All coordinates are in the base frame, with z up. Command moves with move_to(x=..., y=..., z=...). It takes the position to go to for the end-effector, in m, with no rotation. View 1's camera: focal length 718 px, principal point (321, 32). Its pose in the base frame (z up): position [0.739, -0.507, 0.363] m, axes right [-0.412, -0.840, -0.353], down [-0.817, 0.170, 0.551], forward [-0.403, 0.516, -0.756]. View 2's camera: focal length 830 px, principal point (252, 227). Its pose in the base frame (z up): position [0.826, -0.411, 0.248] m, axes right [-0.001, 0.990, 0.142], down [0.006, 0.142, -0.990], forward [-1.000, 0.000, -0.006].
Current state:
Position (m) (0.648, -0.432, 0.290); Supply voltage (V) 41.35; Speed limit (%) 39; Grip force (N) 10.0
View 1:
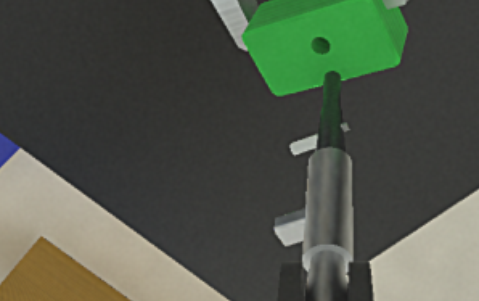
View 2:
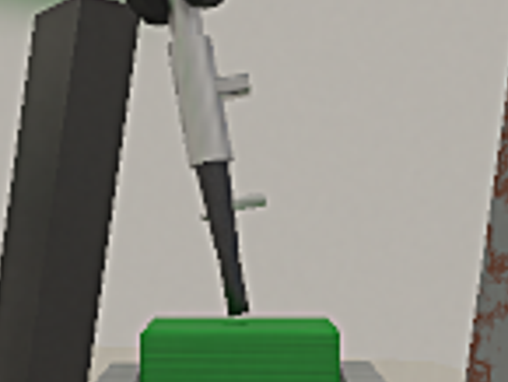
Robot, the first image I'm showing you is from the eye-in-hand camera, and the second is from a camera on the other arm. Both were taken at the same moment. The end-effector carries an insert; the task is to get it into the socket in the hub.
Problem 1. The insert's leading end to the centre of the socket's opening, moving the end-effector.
move_to(x=0.658, y=-0.433, z=0.289)
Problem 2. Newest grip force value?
10.0 N
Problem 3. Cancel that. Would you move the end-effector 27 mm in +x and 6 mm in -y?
move_to(x=0.675, y=-0.438, z=0.290)
